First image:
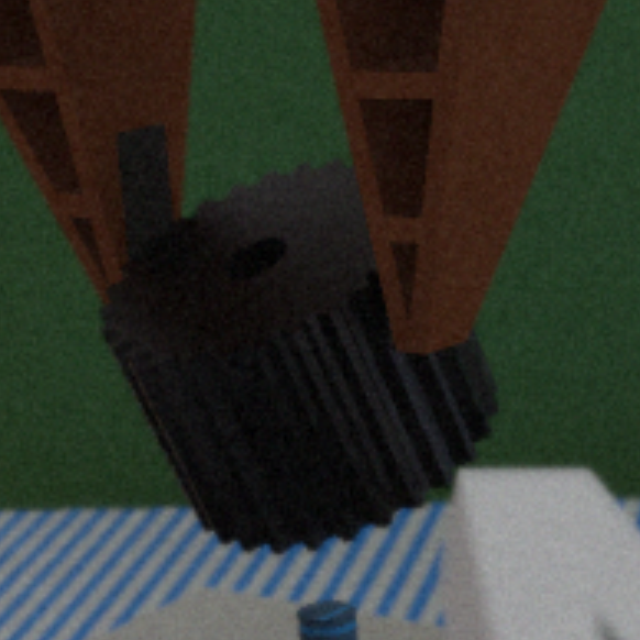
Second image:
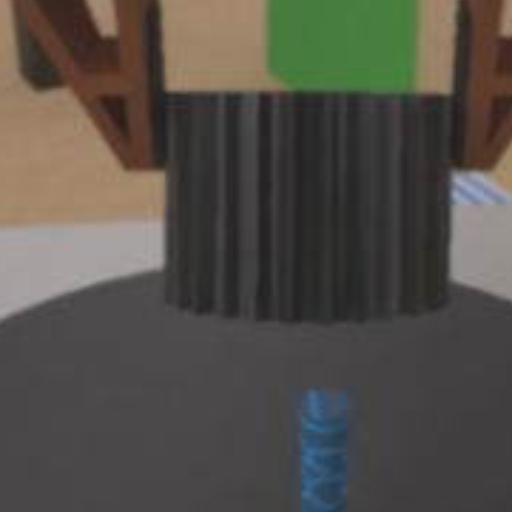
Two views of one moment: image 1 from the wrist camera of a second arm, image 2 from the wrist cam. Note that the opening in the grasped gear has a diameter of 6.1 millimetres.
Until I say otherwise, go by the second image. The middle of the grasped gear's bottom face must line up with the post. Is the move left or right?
right
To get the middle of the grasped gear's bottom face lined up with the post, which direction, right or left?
right
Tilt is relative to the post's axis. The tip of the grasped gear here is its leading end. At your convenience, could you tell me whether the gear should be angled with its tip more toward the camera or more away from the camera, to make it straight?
Away
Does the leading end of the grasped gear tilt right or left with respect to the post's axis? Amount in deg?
0°
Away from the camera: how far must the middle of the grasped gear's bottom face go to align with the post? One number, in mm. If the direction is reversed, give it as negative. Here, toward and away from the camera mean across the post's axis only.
2
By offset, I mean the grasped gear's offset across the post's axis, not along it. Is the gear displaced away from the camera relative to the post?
No
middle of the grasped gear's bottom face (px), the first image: (342, 446)
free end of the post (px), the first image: (326, 610)
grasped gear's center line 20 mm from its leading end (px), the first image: (263, 275)
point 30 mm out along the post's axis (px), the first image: (303, 303)
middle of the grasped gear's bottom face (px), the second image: (307, 297)
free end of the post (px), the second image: (325, 404)
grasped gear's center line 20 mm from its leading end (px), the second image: (308, 111)
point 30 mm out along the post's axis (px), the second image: (326, 175)
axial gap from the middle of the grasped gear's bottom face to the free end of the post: 16 mm
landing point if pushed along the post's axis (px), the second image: (307, 414)
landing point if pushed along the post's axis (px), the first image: (354, 608)
